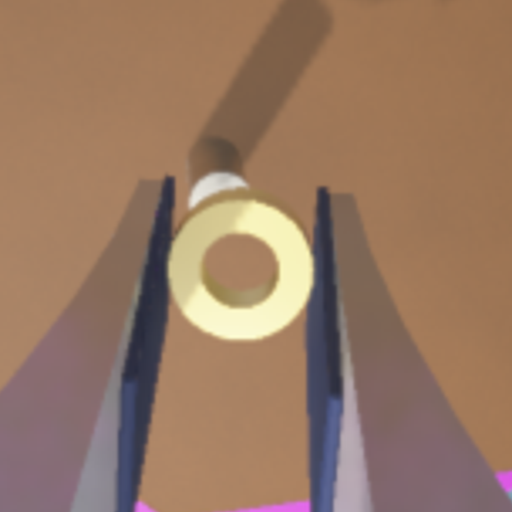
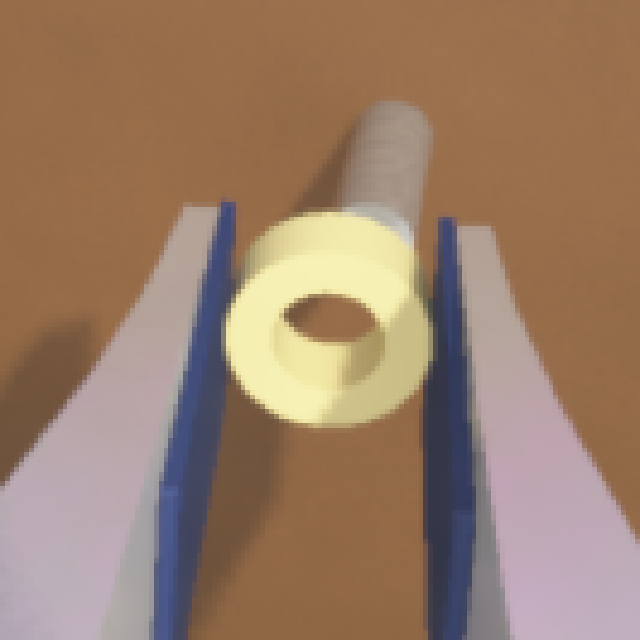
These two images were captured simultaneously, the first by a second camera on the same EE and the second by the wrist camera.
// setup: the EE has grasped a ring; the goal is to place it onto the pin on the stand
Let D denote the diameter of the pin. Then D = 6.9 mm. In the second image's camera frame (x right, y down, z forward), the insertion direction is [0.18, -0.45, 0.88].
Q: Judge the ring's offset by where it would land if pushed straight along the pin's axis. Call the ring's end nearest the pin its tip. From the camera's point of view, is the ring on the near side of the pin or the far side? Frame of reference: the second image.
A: The near side.
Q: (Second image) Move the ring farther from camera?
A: Yes
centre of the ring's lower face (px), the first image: (241, 253)
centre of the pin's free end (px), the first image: (221, 202)
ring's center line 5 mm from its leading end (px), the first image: (240, 268)
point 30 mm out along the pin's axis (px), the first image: (238, 287)
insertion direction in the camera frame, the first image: [0.00, -0.22, 0.98]
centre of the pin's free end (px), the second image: (369, 242)
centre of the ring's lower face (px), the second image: (331, 297)
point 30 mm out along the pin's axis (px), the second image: (320, 464)
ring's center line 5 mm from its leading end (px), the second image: (328, 334)
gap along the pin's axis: 12 mm
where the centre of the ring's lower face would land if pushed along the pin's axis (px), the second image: (351, 217)
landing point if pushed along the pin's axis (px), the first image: (234, 221)
